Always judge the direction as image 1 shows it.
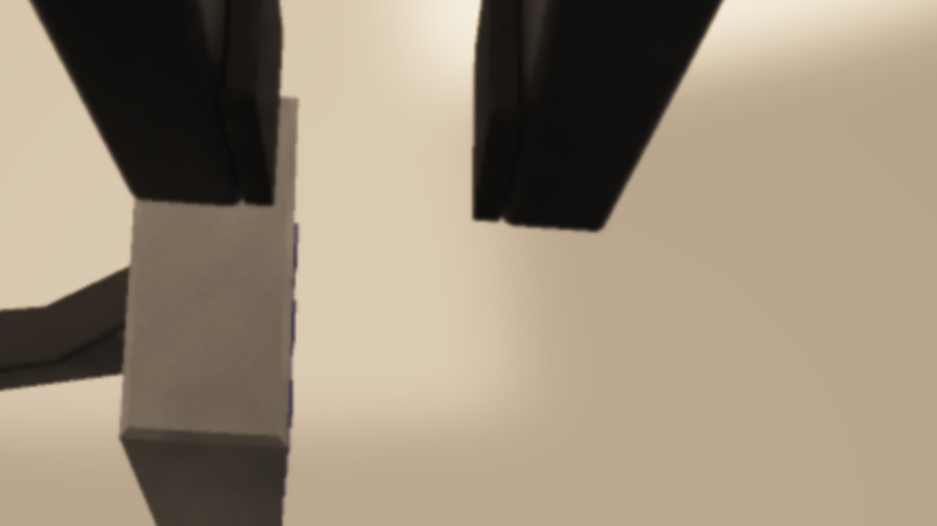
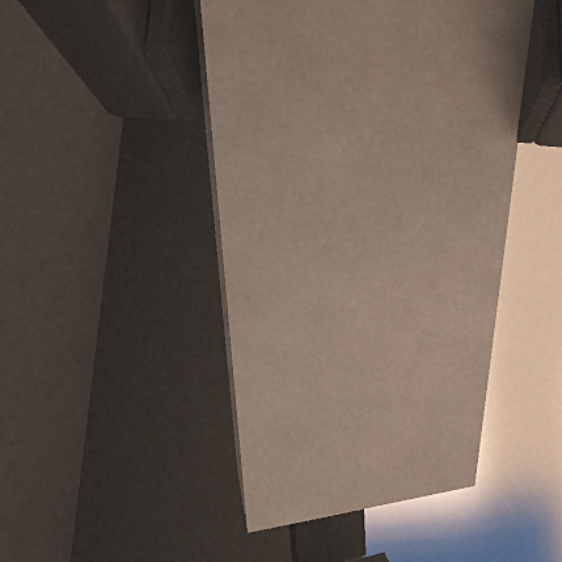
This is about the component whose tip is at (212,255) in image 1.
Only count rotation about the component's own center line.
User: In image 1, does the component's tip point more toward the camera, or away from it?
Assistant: toward
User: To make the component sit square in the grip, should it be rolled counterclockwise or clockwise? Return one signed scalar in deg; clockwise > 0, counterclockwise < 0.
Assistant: -16
